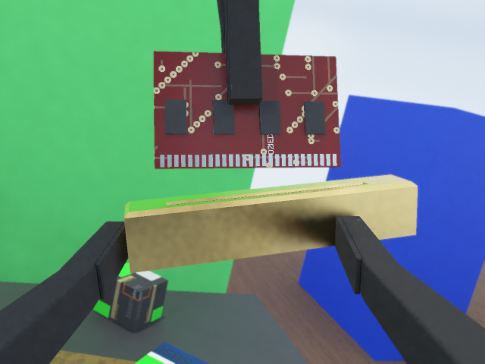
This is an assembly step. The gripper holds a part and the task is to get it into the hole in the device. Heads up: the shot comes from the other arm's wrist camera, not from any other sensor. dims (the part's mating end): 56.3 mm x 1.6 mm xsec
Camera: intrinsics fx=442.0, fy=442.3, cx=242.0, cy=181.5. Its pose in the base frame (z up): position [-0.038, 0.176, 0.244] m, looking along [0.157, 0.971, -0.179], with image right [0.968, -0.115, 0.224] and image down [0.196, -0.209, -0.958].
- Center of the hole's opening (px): (271, 192)
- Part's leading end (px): (250, 167)
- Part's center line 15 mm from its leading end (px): (248, 118)
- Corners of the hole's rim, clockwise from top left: (170, 202), (360, 182), (364, 183), (170, 204)
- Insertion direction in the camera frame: [0.05, 0.98, 0.22]
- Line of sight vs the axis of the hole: 76.0°
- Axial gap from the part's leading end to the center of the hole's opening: 5.5 mm
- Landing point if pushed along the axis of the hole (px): (251, 185)
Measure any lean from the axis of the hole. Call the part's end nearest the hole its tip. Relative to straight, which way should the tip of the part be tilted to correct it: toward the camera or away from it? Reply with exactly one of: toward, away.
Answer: away
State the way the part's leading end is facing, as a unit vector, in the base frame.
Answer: [0.21, -0.29, -0.93]
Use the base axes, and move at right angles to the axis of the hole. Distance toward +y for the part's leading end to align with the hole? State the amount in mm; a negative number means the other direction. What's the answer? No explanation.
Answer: -10.4
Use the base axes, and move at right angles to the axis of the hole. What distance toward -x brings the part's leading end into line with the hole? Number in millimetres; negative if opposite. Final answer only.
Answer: -4.1
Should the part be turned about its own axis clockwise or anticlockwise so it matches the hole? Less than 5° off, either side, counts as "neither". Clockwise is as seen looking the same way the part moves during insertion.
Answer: neither
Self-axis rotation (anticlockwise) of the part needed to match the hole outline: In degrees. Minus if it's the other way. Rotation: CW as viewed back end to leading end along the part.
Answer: 3.8
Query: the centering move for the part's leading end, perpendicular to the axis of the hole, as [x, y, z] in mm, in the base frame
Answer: [4.1, -10.4, 1.2]
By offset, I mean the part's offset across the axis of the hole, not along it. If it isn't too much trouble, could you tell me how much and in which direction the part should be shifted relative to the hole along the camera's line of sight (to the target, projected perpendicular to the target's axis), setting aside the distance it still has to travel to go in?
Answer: 9.7 mm toward the camera
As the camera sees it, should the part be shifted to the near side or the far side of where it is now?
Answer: the near side
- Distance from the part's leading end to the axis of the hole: 11.2 mm
